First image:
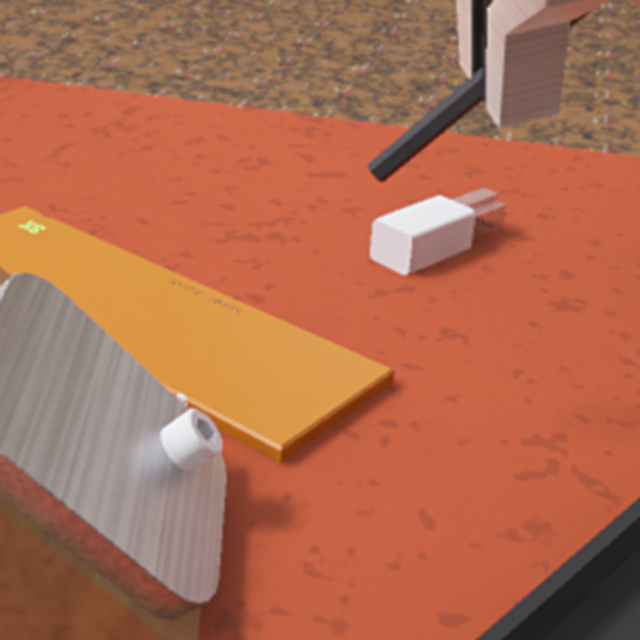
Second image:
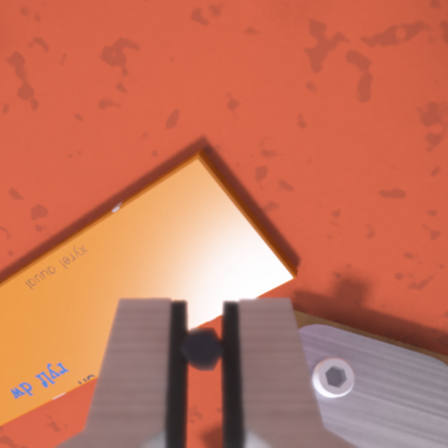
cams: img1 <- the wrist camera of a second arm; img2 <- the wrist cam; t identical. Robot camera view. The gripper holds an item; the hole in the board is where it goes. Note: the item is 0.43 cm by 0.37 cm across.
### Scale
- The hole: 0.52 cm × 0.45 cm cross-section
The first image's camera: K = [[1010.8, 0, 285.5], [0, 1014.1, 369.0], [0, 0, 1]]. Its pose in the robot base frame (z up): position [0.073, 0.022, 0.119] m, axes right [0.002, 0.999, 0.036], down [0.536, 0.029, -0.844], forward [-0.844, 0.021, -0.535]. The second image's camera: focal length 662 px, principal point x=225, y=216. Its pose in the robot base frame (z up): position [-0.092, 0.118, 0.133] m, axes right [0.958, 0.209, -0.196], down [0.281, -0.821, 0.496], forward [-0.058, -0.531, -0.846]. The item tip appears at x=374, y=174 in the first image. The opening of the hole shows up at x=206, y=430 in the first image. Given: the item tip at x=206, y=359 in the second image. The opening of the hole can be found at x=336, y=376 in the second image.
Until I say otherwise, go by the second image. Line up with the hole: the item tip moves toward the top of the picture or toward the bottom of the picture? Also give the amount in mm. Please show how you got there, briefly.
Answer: Tip at x=206, y=359, hole at x=336, y=376
Gap along the axis ≈ 44.1 mm
Pushed straight in, it lands at x=207, y=373
Its miss has a component of 2.8 px toward the top of the picture
Scale that way ≈ 4.51 px/mm
Offset = 2.8 / 4.51 = 0.6 mm
Final answer: down, 0.6 mm

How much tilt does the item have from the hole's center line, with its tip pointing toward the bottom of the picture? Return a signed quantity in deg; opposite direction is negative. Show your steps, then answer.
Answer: Tip at x=206, y=359
30 mm back along its center line: x=204, y=352
If it were straight, that would be at x=206, y=340
The difference has a component of 12.3 px toward the bottom of the picture
At about 8.46 px/mm, that's 12.3 / 8.46 = 1.5 mm
Its rear end leans asin(1.5 / 30) = 3° that way, so its tip points toward the top of the picture
Final answer: -3

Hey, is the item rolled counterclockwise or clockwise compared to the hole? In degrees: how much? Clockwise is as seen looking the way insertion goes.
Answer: counterclockwise, 17 degrees
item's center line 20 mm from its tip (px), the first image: x=466, y=97
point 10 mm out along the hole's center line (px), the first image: x=251, y=399
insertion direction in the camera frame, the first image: [-0.77, 0.54, 0.34]
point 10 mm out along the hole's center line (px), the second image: x=344, y=374
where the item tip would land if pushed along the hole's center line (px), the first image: x=188, y=316
